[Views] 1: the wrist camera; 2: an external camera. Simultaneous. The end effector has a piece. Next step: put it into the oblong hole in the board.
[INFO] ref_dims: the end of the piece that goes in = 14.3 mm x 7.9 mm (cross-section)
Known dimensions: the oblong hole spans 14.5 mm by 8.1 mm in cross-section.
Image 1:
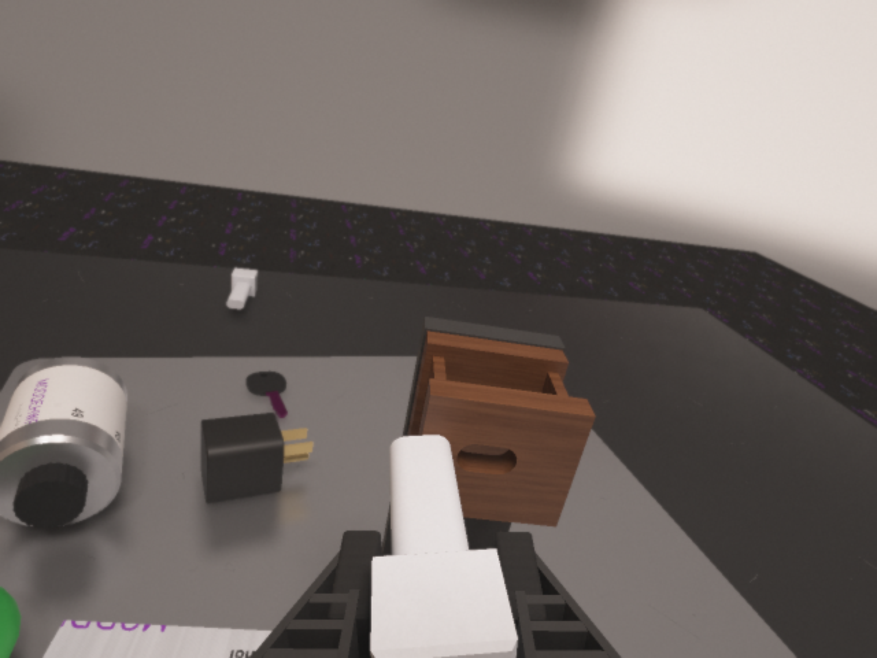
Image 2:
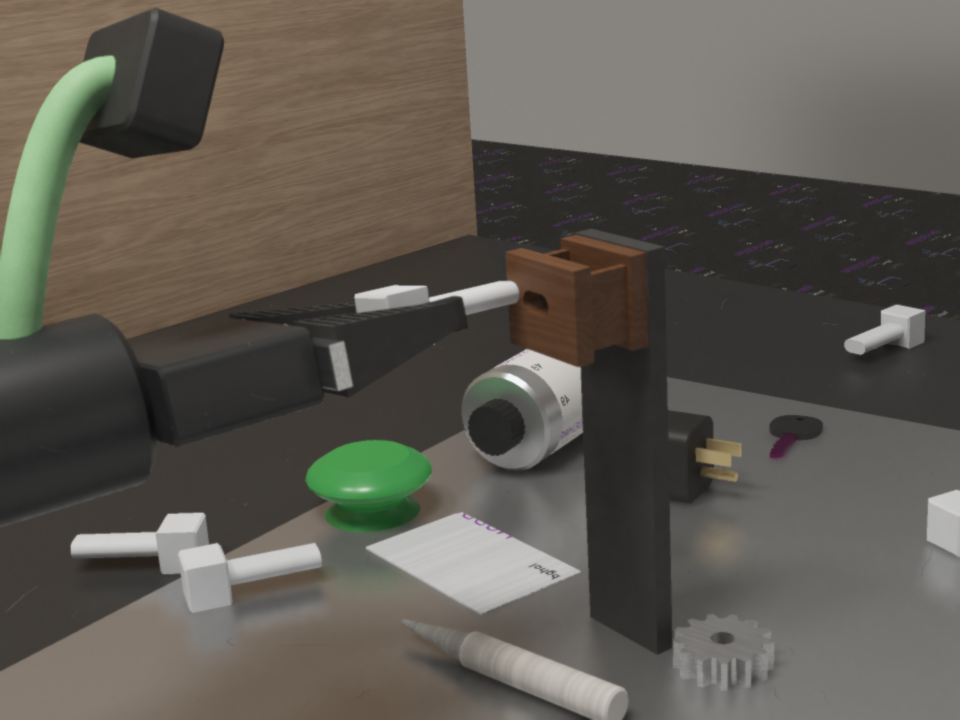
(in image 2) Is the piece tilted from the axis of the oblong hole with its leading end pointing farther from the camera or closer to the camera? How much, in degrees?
farther, 3°
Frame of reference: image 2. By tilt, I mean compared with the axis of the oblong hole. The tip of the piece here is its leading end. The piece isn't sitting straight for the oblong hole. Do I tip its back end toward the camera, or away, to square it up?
Away
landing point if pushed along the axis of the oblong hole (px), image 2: (507, 291)
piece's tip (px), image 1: (420, 449)
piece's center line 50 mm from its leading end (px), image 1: (439, 645)
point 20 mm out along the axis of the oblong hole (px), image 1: (498, 521)
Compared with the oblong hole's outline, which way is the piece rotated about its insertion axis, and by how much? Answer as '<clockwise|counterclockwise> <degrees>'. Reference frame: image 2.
counterclockwise 10
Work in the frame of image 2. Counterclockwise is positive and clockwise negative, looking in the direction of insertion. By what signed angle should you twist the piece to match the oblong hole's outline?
-10°
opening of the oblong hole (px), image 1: (486, 459)
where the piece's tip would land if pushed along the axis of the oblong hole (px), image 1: (420, 448)
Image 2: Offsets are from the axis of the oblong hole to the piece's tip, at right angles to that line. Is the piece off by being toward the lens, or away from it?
Away from the lens, 15.0 mm.
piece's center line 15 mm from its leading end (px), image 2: (473, 300)
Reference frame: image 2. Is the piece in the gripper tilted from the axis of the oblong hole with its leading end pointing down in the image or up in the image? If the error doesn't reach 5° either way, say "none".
none
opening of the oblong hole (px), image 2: (535, 303)
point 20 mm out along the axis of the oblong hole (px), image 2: (489, 315)
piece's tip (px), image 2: (506, 292)
